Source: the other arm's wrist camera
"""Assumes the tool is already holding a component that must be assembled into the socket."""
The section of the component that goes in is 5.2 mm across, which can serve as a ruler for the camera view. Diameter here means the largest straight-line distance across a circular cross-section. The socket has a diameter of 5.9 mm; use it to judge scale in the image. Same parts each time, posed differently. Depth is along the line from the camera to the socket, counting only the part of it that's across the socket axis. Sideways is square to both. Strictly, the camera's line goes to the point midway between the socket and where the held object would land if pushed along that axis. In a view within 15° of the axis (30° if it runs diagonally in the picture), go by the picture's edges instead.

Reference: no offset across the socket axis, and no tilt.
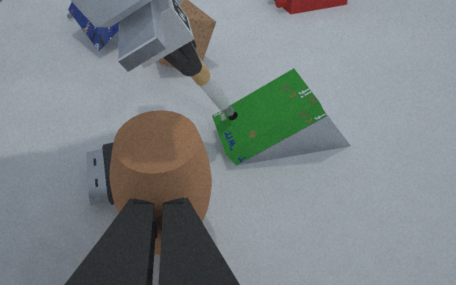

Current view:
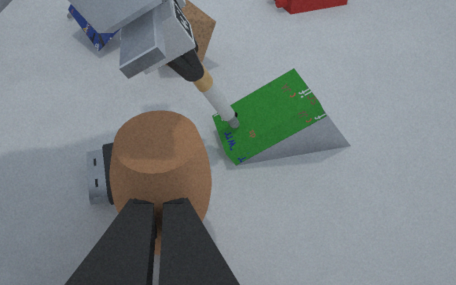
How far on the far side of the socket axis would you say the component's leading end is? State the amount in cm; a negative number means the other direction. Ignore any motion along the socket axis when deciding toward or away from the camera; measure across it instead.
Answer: -0.77
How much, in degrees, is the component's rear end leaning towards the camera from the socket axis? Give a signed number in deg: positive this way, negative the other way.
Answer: -8.3
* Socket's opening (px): x=233, y=116

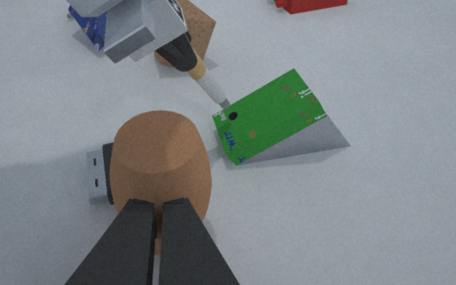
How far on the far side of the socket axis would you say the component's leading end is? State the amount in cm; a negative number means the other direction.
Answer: -0.21
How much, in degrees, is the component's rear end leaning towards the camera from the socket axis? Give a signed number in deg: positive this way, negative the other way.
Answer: +3.3
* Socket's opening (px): x=233, y=116

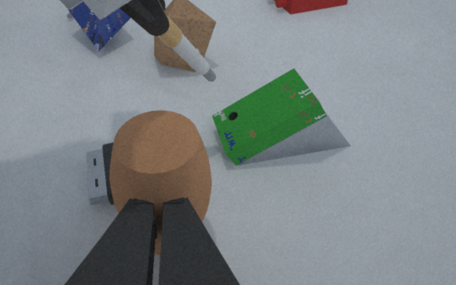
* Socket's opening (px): x=233, y=116

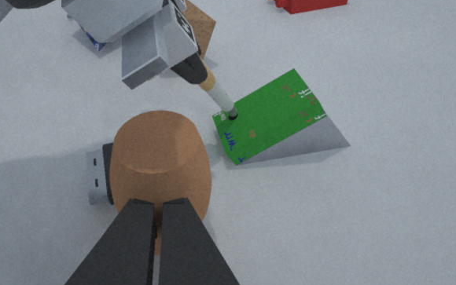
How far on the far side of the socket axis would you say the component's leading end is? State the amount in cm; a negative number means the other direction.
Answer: +0.06
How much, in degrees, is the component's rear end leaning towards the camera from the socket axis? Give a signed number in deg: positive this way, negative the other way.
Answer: +4.6
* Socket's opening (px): x=233, y=116

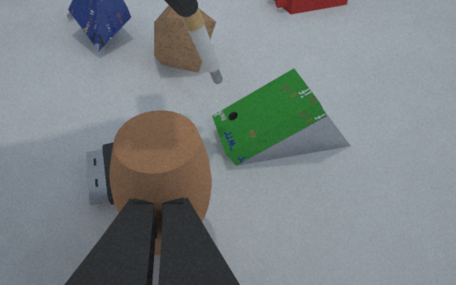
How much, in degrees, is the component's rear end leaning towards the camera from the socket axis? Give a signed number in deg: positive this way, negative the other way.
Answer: -11.9
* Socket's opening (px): x=233, y=116

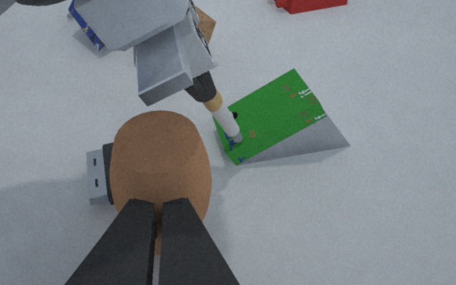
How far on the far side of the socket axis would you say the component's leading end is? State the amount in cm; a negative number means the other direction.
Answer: -1.64
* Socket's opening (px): x=233, y=116

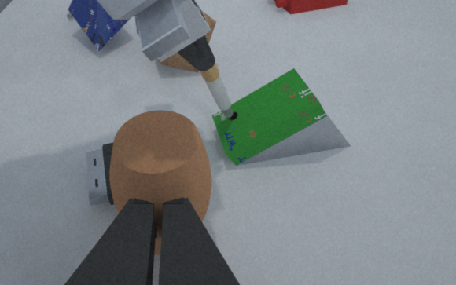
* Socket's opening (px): x=233, y=116
